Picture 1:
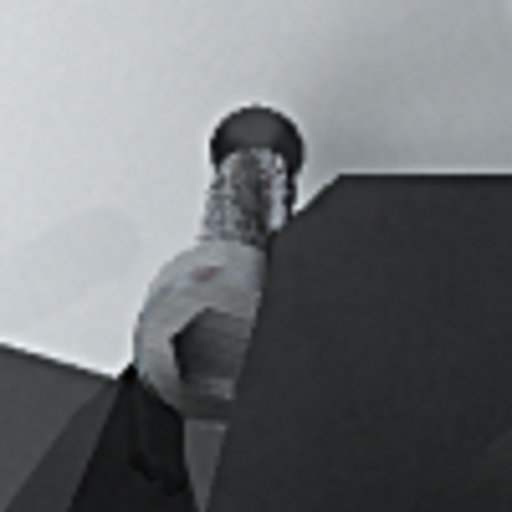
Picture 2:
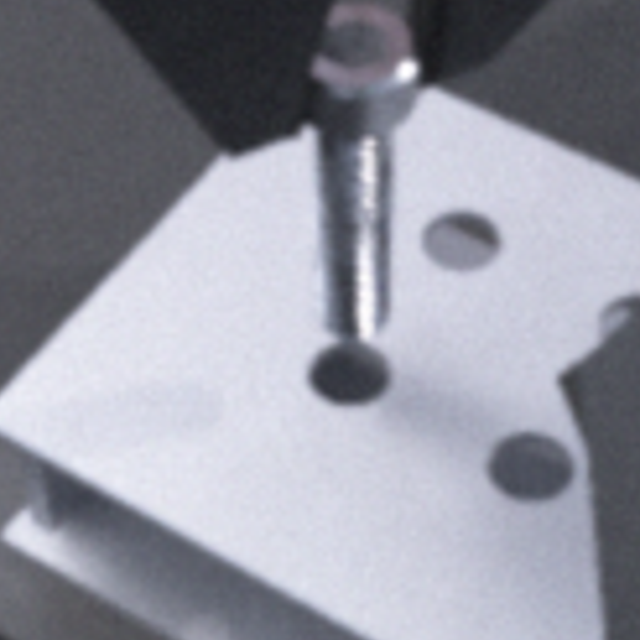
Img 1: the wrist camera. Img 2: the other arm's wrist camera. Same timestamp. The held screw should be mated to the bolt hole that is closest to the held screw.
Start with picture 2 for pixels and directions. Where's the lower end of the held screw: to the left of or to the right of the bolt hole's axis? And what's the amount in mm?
Right, 0.3 mm
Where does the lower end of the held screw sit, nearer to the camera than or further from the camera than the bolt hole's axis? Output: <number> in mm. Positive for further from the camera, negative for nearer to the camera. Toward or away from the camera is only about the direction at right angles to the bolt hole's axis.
-0.5
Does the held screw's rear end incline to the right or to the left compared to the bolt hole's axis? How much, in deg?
0°
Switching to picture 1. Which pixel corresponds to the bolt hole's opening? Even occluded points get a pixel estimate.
(256, 152)
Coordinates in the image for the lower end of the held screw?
(254, 189)
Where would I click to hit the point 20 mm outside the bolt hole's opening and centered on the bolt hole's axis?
(242, 216)
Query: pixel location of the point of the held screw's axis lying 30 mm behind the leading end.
(228, 306)
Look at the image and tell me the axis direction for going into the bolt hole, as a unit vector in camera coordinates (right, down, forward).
[0.12, -0.30, 0.95]
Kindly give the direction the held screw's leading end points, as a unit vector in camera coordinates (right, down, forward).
[0.12, -0.30, 0.95]
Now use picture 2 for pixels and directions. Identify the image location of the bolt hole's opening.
(349, 373)
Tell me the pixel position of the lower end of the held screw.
(352, 314)
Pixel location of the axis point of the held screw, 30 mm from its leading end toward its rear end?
(353, 114)
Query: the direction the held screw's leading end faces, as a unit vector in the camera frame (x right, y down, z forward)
[0.06, 0.57, 0.82]
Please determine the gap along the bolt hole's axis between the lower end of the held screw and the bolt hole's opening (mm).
10.8 mm
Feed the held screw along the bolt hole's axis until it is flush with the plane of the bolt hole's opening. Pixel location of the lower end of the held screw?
(352, 377)
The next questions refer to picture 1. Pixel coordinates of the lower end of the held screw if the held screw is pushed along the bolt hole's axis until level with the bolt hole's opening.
(261, 156)
